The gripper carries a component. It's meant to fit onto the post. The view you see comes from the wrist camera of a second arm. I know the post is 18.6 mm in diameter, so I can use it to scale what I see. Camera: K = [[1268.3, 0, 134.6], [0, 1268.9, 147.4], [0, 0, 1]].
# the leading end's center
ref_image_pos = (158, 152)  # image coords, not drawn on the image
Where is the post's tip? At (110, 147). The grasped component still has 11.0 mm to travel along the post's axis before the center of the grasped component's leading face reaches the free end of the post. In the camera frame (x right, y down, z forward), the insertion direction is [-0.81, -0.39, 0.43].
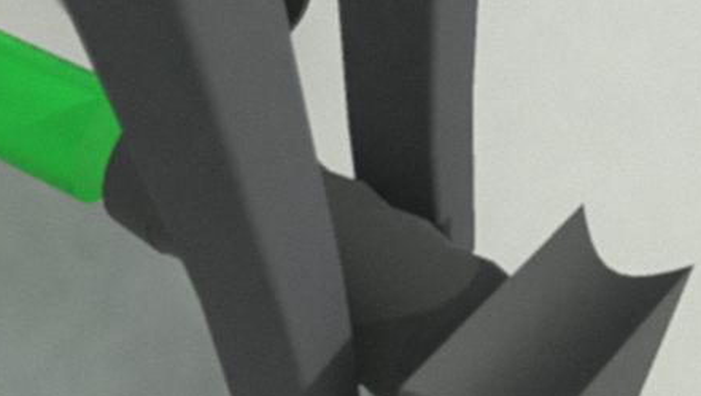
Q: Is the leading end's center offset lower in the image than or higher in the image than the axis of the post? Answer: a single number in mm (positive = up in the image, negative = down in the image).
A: 2.3
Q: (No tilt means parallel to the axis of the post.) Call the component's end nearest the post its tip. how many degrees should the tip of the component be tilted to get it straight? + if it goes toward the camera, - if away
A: +6°
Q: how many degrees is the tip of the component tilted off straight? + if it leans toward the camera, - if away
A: -6°
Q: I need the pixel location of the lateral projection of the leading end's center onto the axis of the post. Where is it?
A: (170, 176)
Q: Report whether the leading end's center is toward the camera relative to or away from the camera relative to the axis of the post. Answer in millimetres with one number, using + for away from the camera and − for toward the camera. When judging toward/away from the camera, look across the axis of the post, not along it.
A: -7.5
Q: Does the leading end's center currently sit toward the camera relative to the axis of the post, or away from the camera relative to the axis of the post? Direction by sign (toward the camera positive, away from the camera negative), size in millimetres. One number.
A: 7.5
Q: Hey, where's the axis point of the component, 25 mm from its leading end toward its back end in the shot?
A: (296, 242)
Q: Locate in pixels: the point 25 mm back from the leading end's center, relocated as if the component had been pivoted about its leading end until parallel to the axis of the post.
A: (313, 225)
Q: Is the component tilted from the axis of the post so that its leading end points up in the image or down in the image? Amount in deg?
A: 7 degrees up
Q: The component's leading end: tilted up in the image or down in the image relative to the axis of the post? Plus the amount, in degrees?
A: 7 degrees up
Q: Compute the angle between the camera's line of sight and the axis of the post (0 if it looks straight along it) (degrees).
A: 63
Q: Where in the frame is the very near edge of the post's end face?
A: (83, 135)
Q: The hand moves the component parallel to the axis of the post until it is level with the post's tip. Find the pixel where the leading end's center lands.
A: (95, 122)
